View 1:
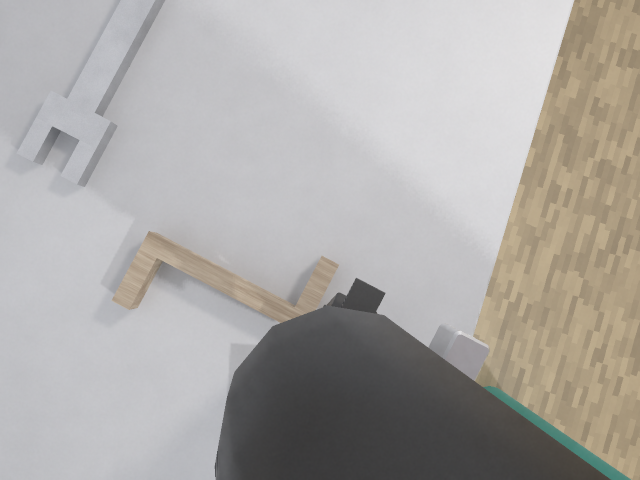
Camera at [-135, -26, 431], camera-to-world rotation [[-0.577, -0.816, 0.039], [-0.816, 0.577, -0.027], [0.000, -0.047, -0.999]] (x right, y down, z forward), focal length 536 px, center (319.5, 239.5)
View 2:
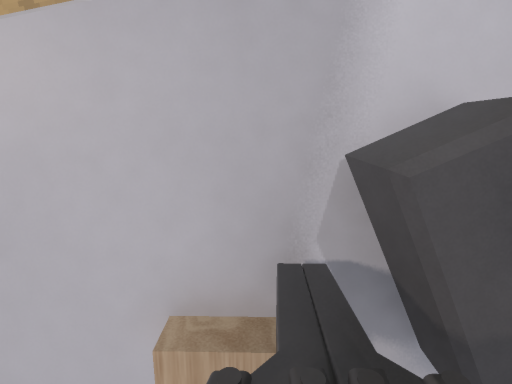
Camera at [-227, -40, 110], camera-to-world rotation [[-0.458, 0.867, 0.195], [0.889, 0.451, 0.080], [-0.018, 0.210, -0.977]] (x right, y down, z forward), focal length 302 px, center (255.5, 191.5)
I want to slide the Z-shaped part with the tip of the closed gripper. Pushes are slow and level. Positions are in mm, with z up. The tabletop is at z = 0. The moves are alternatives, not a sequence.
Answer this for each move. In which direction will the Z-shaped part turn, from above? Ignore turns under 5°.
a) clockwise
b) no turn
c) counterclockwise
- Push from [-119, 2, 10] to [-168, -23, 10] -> a
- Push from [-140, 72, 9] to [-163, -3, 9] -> c
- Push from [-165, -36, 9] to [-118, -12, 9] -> c
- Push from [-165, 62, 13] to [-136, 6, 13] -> c
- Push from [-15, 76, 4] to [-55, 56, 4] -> b
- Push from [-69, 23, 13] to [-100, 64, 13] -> c
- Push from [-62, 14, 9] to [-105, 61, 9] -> c
